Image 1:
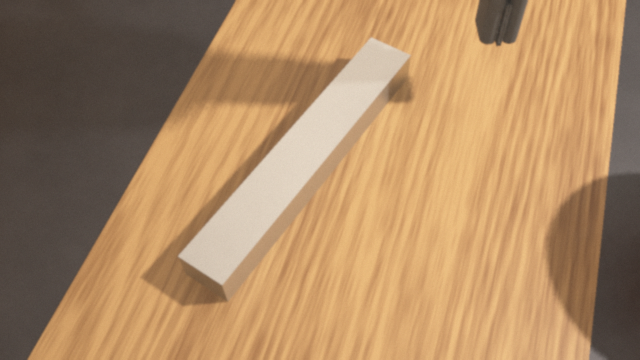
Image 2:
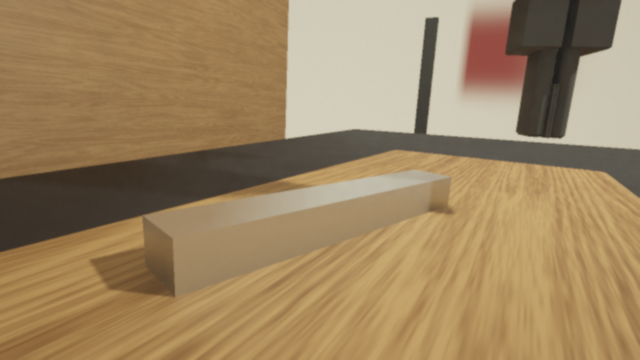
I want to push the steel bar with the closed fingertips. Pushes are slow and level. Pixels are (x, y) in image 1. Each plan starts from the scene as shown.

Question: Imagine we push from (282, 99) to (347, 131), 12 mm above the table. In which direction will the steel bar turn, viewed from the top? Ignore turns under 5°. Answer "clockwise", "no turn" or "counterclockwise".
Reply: clockwise

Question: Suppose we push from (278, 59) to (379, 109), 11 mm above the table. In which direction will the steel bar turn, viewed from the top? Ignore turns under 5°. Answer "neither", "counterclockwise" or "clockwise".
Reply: clockwise

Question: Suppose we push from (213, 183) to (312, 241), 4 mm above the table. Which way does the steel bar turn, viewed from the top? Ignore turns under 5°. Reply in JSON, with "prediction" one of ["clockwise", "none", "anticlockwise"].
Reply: {"prediction": "anticlockwise"}

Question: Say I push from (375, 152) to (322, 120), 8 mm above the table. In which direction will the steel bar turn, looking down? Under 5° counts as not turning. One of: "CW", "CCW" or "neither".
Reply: CCW

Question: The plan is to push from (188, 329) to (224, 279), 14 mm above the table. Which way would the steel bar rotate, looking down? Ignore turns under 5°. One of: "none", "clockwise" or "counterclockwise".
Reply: none

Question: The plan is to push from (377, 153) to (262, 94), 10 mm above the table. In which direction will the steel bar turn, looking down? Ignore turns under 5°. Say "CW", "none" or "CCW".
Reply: CCW

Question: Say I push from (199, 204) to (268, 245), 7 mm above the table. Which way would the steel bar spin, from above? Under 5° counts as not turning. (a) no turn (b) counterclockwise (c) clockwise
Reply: b

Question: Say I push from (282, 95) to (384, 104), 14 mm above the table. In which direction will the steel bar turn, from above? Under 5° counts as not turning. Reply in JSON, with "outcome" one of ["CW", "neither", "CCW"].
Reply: {"outcome": "CW"}

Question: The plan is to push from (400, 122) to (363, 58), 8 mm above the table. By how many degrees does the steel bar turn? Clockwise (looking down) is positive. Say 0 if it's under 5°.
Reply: -18

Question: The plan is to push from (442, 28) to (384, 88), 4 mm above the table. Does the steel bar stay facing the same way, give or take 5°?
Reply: Yes.

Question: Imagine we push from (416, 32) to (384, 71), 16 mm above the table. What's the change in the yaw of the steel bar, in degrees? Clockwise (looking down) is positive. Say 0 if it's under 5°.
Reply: 0

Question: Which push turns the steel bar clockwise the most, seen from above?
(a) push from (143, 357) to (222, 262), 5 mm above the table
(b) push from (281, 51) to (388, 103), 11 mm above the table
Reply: (b)

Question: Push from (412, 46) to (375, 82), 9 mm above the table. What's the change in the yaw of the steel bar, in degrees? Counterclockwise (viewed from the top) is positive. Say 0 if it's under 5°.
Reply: 0
